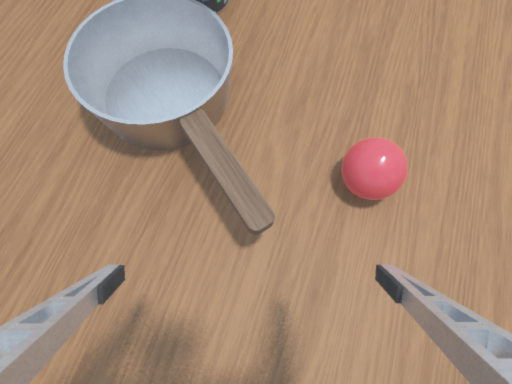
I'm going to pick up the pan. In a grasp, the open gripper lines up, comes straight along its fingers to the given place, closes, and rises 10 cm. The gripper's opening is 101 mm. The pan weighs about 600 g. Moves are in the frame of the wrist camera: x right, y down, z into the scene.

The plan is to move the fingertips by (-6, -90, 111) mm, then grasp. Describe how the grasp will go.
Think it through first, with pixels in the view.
Open fingertips: (177, 114) and (313, 115)
Their height above the table: 81 mm
Way in: clear.
Between the pads: nothing. They close 24 mm short of it.
Answer: The fingers miss it, and close on air.
